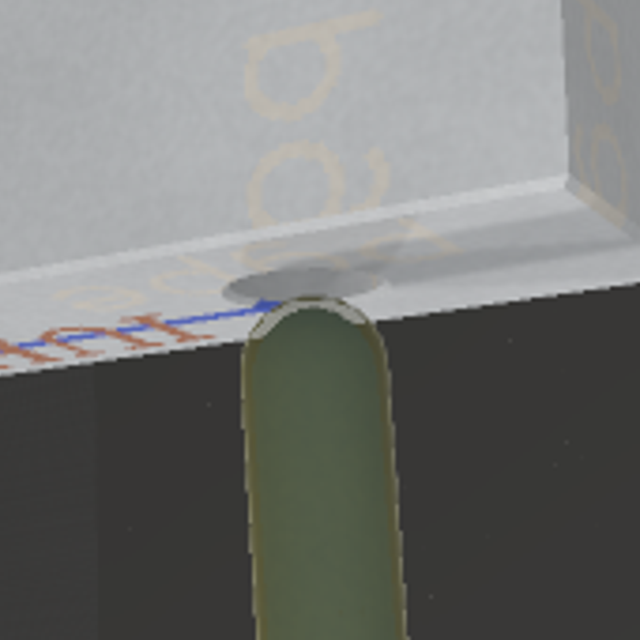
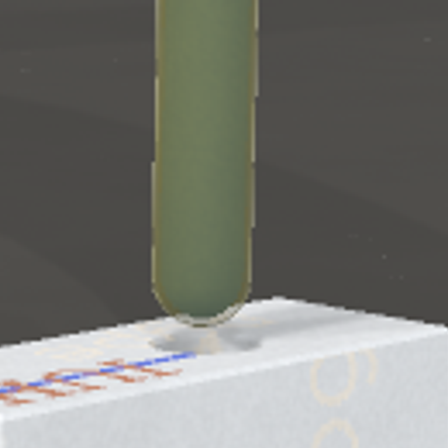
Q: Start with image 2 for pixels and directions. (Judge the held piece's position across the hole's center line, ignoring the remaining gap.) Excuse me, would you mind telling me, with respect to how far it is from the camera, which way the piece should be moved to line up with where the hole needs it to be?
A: Nearer the camera
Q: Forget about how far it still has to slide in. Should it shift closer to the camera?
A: Yes
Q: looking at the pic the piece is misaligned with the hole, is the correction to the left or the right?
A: to the right
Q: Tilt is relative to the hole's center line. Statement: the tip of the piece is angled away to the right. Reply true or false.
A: false
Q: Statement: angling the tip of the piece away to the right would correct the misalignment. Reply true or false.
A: true
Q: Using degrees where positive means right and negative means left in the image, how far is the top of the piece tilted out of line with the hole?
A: 2.1°
